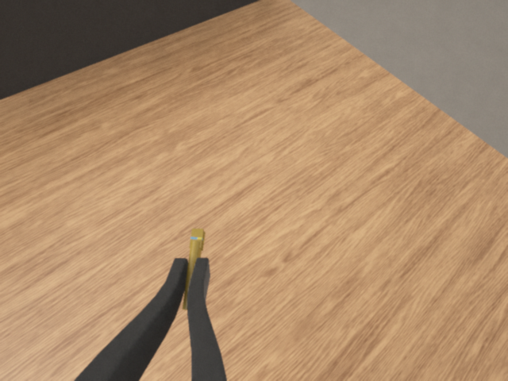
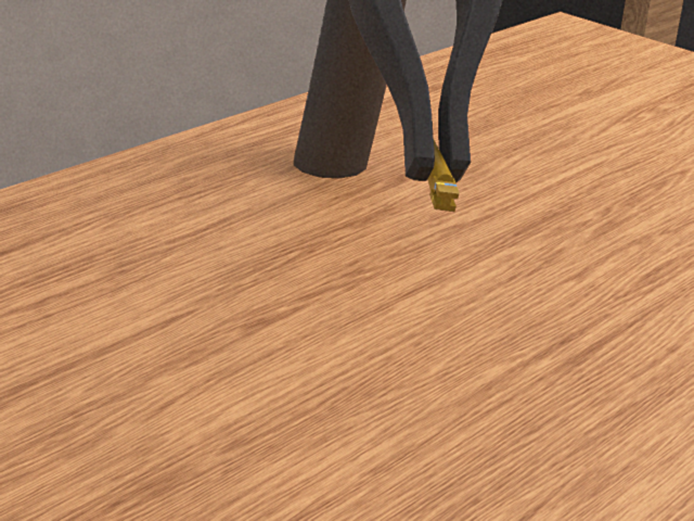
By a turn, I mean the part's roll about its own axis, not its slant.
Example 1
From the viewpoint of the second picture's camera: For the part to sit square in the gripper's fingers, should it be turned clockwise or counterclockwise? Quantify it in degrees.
Counterclockwise, 2 degrees
